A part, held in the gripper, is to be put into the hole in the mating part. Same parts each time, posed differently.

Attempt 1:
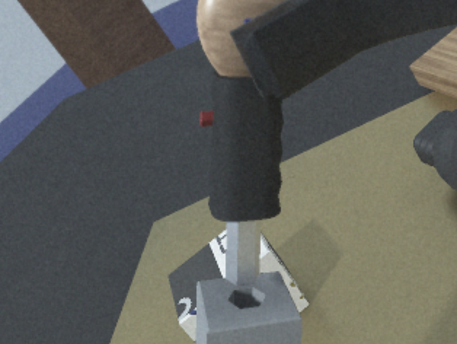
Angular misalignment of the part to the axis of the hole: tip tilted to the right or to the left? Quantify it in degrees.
0°

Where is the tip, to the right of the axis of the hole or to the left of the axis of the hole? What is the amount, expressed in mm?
0.9 mm left

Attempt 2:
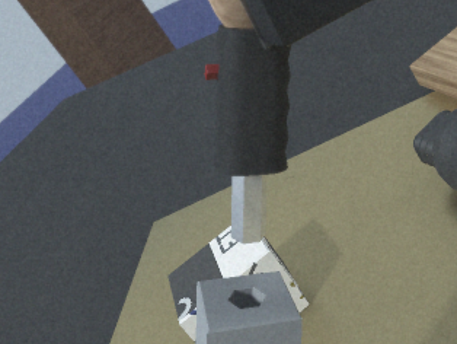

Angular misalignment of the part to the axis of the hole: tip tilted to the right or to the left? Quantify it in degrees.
0°

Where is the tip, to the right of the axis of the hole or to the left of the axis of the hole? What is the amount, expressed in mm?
0.0 mm

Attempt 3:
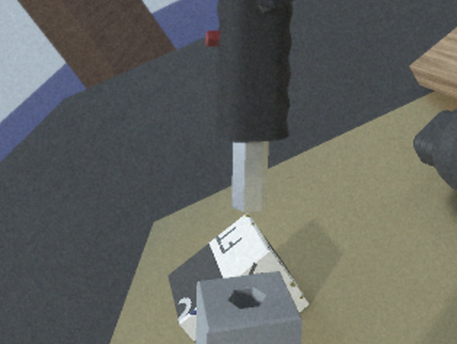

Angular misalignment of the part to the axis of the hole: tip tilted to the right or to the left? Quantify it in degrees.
0°

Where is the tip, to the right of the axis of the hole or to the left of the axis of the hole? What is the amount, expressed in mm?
0.1 mm right

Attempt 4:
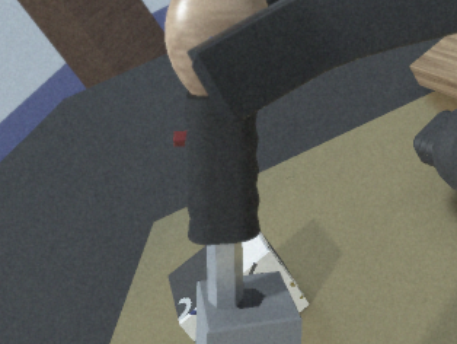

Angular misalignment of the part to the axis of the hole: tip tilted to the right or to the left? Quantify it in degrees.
2° right

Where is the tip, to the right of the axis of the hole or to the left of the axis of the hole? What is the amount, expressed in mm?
3.8 mm left

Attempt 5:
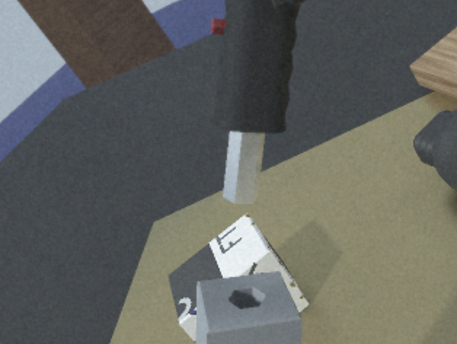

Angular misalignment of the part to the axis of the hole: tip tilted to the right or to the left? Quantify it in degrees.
5° left

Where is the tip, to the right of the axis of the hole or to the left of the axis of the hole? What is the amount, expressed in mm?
1.6 mm left

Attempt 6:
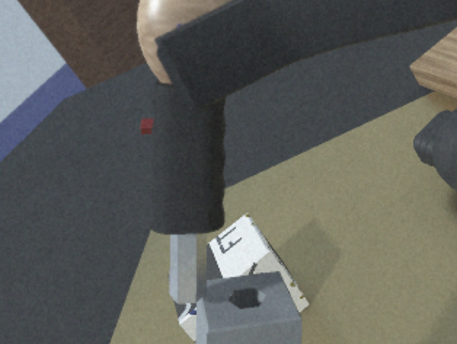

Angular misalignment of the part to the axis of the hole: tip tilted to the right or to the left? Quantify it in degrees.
0°

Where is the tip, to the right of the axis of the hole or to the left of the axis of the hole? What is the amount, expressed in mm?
10.7 mm left

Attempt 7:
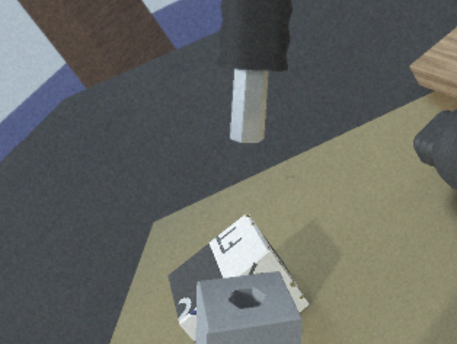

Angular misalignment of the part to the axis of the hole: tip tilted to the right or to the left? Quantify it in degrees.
3° left

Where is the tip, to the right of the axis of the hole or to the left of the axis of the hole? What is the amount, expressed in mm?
0.7 mm left

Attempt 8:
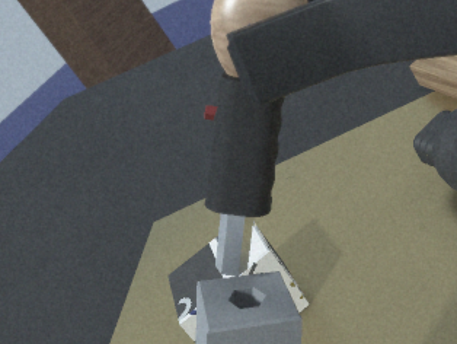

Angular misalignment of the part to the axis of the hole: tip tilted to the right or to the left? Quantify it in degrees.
5° left

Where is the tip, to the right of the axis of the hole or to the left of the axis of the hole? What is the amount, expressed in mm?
3.1 mm left
